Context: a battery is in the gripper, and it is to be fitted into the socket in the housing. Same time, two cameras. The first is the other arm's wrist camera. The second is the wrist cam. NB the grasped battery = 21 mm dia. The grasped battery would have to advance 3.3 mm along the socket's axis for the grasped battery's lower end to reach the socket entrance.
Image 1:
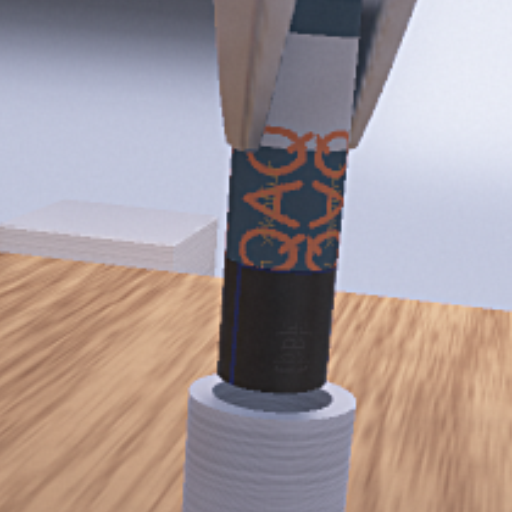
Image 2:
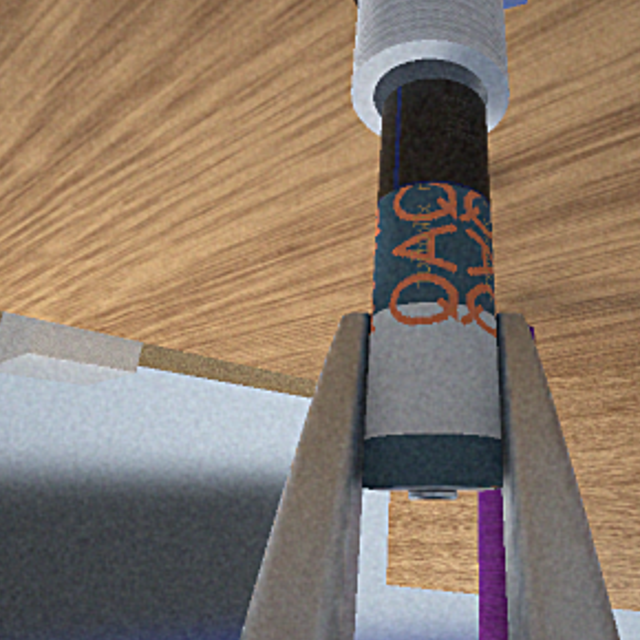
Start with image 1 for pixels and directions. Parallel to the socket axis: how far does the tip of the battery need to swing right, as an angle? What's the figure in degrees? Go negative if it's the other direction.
0
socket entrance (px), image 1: [272, 394]
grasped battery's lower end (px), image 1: [271, 378]
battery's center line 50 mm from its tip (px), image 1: [293, 109]
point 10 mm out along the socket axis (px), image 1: [276, 343]
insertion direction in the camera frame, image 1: [-0.09, 0.94, 0.32]
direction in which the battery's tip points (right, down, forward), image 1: [-0.09, 0.94, 0.32]
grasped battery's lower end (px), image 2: [434, 114]
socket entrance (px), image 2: [430, 101]
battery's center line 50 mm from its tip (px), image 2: [433, 357]
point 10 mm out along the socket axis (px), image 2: [430, 141]
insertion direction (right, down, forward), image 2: [0.00, -0.91, 0.40]
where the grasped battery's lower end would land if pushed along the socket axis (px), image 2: [434, 101]
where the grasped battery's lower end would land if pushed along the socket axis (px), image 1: [270, 395]
